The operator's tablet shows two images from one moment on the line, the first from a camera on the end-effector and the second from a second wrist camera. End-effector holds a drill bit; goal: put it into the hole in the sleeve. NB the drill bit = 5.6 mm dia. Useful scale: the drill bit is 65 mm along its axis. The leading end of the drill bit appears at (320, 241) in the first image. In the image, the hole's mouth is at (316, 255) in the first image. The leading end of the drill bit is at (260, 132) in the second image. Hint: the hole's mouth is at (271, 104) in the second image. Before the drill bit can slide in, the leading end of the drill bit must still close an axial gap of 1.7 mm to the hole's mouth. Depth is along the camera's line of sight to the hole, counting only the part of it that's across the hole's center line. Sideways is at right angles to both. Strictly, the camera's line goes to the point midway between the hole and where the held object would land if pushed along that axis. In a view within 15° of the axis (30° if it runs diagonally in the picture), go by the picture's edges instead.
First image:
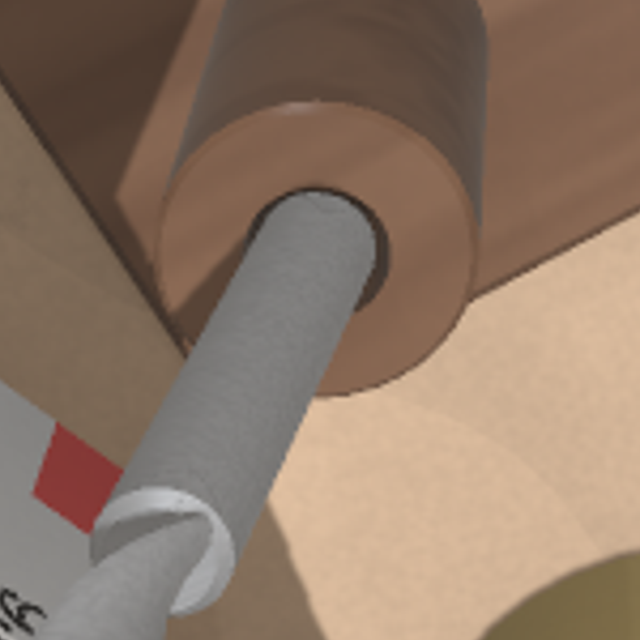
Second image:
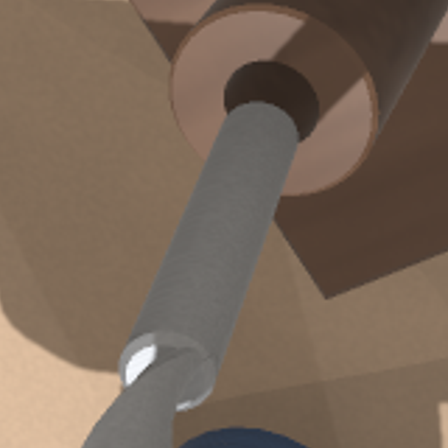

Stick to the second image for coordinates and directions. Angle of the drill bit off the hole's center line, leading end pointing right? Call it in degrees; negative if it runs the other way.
-6
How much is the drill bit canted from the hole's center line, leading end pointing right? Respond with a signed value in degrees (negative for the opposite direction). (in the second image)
-6
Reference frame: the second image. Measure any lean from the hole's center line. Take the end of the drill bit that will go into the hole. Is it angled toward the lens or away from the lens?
Away from the lens
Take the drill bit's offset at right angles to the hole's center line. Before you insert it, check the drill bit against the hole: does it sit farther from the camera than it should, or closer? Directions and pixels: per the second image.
Farther
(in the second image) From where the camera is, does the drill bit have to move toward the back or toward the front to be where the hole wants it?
front
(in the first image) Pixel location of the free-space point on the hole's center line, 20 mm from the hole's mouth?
(281, 454)
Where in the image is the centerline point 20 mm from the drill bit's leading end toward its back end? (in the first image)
(216, 445)
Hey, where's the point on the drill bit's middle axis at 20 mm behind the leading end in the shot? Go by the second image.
(199, 289)
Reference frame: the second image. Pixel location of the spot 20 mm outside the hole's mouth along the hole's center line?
(168, 255)
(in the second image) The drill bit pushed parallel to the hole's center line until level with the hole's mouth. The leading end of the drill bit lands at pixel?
(268, 121)
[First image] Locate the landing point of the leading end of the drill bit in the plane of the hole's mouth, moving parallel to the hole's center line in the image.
(322, 227)
